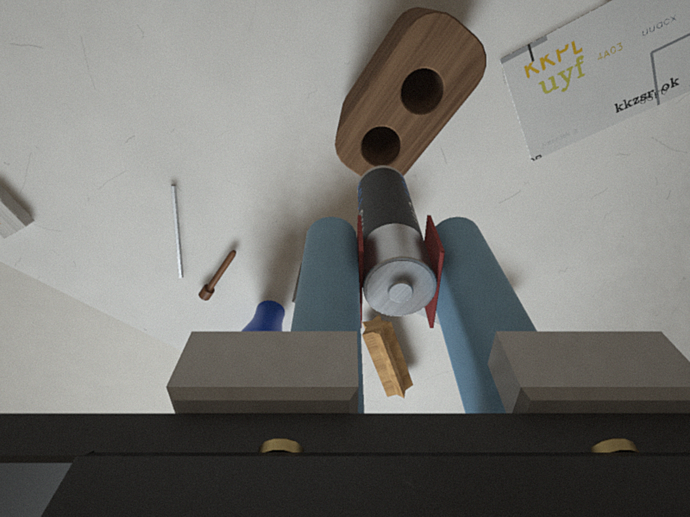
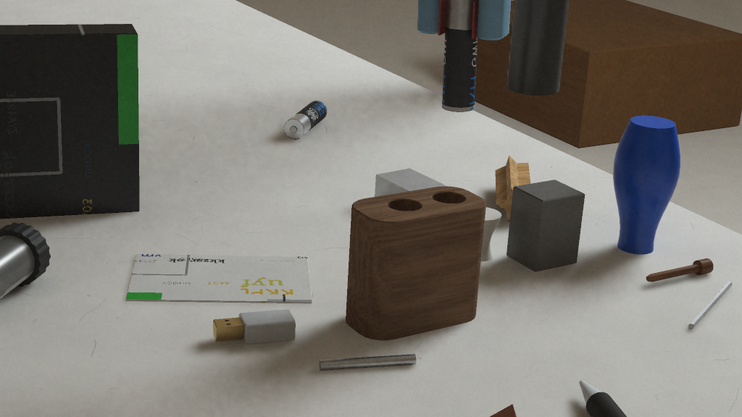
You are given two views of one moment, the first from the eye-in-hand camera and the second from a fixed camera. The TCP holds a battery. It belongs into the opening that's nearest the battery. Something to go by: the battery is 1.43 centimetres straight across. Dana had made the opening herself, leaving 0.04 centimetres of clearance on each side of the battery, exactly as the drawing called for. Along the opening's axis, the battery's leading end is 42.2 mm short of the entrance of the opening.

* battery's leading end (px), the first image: (381,188)
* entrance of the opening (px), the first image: (380,146)
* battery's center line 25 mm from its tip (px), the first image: (389,228)
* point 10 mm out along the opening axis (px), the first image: (381,154)
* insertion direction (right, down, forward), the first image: [0.04, -0.54, 0.84]
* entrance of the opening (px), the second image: (448,197)
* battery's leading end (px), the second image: (458,108)
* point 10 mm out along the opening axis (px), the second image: (450,176)
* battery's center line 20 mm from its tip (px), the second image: (460,63)
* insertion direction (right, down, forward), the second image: [-0.05, 0.94, 0.35]
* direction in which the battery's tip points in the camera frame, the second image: [-0.02, 0.94, 0.33]
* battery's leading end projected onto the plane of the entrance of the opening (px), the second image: (450,198)
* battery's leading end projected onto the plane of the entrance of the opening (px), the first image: (378,145)
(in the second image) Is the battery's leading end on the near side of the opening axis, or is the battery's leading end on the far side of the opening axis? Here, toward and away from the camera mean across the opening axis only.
near side
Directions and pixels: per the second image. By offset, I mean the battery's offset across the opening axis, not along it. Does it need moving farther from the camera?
Yes.
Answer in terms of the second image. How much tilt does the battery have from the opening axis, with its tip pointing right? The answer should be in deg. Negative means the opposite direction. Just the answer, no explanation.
2
